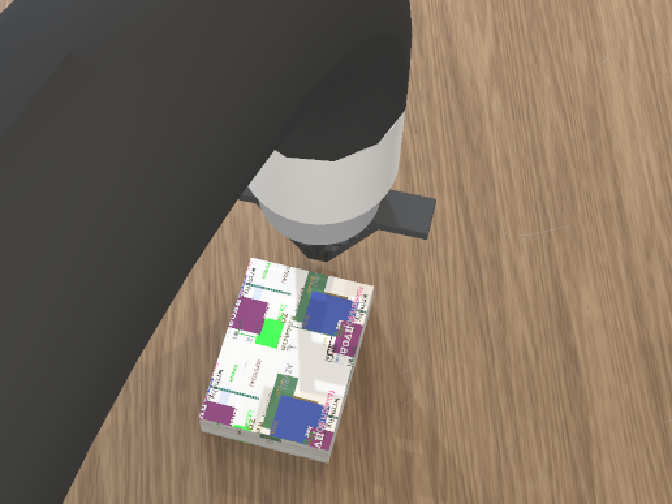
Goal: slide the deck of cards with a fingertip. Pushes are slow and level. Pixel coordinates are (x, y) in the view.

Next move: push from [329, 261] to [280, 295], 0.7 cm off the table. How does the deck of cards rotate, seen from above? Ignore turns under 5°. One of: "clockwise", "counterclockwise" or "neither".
counterclockwise

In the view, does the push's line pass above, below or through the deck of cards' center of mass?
Above it

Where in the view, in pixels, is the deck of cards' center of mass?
[288, 357]

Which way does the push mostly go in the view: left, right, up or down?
left
